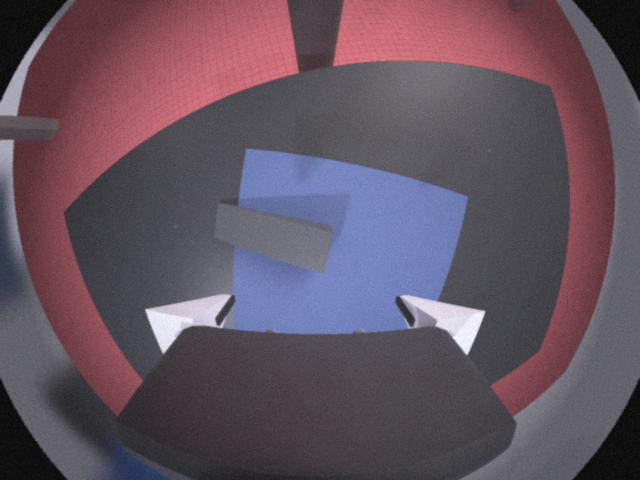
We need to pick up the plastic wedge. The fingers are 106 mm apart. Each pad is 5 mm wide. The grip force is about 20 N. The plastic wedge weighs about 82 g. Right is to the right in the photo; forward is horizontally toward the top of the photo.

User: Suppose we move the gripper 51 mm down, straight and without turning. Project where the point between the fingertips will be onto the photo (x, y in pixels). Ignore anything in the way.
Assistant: [315, 271]

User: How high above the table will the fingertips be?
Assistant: 41 mm

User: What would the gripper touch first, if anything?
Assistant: Nothing

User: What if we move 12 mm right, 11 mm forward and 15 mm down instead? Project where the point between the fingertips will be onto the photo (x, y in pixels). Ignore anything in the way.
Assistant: [332, 275]

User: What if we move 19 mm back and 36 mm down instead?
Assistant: [315, 298]
